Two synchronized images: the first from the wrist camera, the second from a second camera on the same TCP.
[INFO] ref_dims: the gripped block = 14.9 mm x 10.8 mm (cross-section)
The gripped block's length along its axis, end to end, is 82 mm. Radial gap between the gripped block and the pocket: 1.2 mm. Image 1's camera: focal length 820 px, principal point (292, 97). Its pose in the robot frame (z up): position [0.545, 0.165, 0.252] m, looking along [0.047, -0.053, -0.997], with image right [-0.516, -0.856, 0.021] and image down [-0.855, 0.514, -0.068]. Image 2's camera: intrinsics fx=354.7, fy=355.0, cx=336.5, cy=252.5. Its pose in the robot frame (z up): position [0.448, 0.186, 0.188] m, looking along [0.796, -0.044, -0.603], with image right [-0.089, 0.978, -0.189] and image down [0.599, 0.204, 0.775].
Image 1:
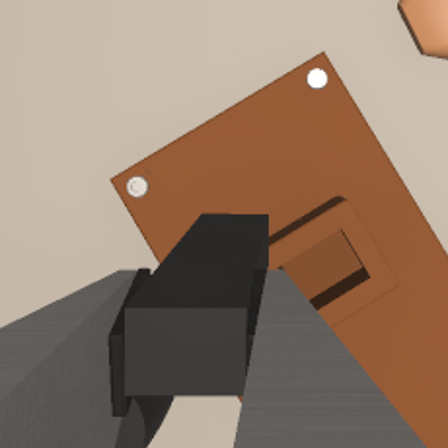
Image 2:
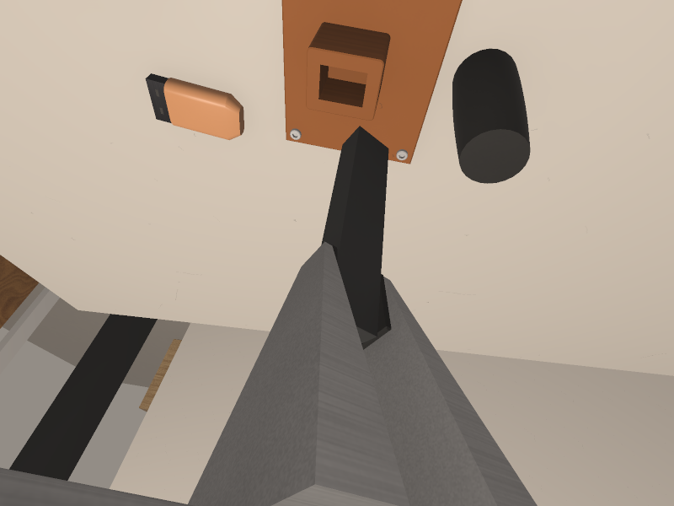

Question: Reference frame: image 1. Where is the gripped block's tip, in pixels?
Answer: (235, 238)

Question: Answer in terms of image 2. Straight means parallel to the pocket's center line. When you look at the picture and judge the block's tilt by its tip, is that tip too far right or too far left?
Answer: The tip is too far left.

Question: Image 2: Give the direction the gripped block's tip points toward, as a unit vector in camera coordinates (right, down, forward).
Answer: [0.13, -0.76, 0.64]

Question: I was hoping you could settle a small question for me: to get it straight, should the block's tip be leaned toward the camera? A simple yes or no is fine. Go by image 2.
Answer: Yes

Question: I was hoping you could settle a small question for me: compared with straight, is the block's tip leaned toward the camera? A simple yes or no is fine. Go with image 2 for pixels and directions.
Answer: No

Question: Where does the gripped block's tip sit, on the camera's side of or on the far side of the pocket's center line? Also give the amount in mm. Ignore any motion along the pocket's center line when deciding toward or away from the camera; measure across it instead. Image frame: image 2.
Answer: Far side, 16.1 mm

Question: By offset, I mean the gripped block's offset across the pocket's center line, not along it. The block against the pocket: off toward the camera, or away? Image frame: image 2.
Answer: away

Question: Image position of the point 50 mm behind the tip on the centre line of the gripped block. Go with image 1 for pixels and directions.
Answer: (212, 291)

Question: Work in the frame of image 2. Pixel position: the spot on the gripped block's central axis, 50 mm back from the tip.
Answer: (352, 239)

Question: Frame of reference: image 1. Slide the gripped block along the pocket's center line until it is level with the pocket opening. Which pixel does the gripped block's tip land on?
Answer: (236, 234)

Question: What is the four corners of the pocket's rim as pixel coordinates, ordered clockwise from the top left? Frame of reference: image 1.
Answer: (277, 267), (341, 228), (371, 277), (307, 317)

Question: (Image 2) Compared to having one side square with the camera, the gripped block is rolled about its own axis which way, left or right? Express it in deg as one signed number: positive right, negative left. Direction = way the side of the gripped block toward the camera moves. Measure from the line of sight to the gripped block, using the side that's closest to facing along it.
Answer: 33

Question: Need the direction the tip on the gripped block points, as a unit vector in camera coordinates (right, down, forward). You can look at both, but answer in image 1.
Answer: [0.01, 0.00, 1.00]

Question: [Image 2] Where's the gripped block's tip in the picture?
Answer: (365, 146)

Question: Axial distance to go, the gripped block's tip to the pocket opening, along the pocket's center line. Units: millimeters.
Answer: 7.9 mm

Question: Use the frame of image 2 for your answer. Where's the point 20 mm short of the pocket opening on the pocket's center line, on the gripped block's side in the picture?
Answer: (331, 116)

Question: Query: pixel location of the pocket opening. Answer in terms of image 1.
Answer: (324, 272)

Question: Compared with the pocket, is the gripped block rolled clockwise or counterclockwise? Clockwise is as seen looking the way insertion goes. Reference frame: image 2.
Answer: Clockwise

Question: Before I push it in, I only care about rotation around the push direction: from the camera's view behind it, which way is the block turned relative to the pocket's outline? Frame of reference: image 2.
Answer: Clockwise

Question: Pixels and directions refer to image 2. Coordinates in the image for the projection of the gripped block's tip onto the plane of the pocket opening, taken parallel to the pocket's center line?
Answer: (368, 134)

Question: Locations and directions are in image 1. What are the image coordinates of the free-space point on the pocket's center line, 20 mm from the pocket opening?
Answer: (330, 286)

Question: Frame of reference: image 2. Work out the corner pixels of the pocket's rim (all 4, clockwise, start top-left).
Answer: (320, 64), (367, 73), (362, 107), (318, 99)

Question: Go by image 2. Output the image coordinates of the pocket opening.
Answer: (342, 86)

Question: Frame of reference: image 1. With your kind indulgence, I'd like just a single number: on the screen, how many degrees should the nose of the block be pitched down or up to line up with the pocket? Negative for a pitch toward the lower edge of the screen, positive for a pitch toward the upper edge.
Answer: -4°

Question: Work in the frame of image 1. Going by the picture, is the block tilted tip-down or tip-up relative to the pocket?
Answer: tip-up
